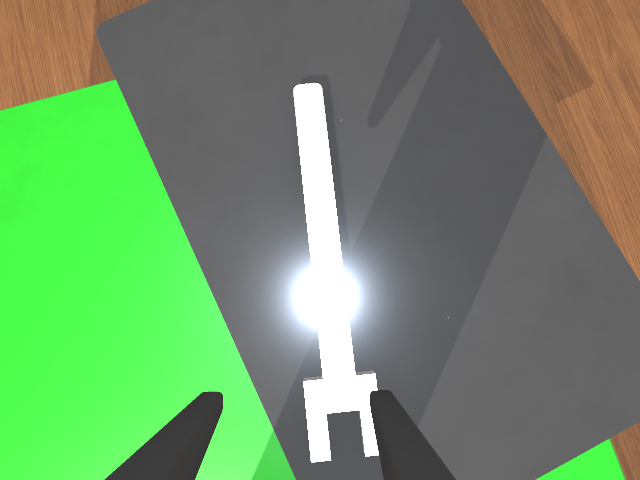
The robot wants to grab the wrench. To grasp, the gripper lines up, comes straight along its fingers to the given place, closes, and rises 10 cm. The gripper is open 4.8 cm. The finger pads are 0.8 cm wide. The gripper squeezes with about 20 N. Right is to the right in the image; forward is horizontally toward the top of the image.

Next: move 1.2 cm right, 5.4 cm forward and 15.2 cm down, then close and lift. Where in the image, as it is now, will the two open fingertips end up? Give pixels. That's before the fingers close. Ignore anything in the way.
[295, 274] and [362, 273]

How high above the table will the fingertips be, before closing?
0.8 cm

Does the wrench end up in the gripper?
Yes.

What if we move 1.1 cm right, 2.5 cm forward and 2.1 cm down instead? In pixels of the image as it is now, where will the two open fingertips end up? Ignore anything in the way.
[266, 320] and [390, 319]

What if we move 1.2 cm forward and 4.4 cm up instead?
[176, 390] and [390, 389]

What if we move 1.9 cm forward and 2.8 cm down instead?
[242, 337] and [361, 335]

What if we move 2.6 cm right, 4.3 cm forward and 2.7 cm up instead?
[299, 261] and [471, 259]

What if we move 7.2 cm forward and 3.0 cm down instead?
[246, 208] and [359, 207]

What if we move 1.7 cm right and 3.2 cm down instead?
[285, 383] and [404, 382]

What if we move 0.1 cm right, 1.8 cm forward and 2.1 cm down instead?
[240, 341] and [365, 339]

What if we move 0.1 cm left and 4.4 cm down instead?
[245, 378] and [356, 377]
